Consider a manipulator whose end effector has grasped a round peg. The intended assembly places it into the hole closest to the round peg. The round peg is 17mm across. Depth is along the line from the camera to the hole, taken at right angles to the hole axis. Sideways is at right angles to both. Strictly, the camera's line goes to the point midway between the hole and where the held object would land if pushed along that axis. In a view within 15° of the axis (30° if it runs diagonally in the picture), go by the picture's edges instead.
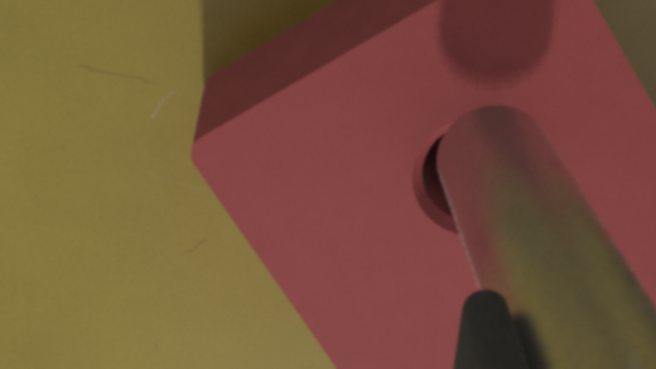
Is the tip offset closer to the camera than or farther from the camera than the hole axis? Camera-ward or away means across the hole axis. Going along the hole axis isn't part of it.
closer
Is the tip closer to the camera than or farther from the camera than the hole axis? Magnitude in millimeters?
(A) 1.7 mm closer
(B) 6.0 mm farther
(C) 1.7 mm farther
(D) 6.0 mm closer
D
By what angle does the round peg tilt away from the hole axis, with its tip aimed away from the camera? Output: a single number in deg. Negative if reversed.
2
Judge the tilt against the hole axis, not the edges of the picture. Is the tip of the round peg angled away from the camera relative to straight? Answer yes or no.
yes
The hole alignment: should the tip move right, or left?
left
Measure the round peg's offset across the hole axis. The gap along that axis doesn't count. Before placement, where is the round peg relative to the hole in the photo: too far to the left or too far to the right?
It's too far to the right.
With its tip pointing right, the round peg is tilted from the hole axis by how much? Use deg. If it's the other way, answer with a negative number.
-1
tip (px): (493, 158)
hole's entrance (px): (478, 177)
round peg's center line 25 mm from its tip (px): (530, 234)
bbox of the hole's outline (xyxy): [423, 126, 532, 225]
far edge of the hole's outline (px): (496, 222)
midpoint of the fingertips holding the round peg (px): (578, 347)
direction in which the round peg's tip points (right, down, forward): [0.01, -0.23, 0.97]
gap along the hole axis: 8.0 mm
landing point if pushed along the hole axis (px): (484, 137)
